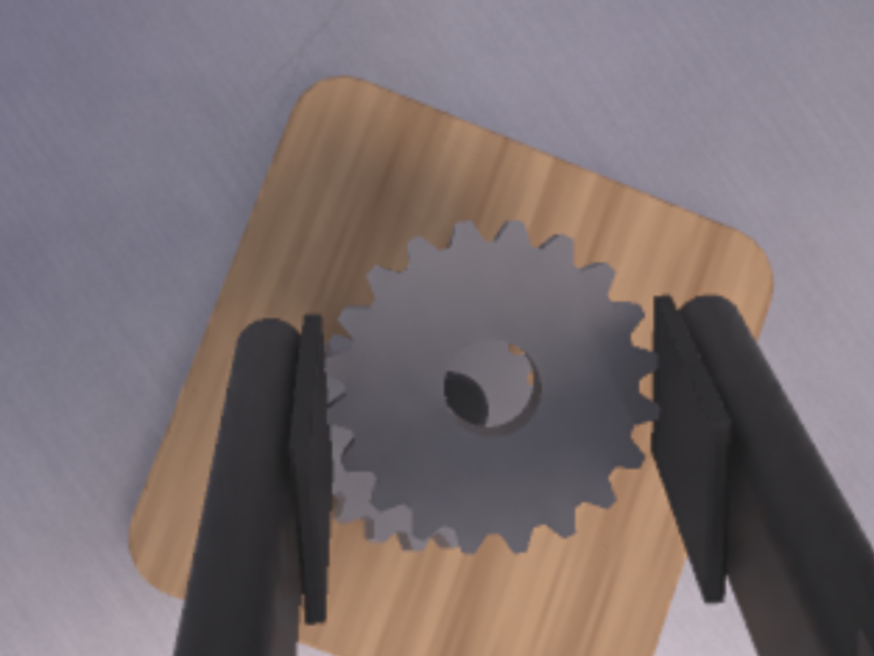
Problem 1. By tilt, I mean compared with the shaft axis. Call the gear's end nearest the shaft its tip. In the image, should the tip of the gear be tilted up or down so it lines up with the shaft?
down
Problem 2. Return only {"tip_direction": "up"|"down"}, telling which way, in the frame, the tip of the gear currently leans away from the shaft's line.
{"tip_direction": "up"}
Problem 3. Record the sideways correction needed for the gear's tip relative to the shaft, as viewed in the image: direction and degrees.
Left, 8°
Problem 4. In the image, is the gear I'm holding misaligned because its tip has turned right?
Yes
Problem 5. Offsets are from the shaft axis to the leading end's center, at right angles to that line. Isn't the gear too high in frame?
Yes
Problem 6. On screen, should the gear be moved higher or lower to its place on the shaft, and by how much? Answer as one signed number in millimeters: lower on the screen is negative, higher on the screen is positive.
-1.0 mm
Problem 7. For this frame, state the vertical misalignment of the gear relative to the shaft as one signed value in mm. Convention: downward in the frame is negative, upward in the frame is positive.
+1.0 mm
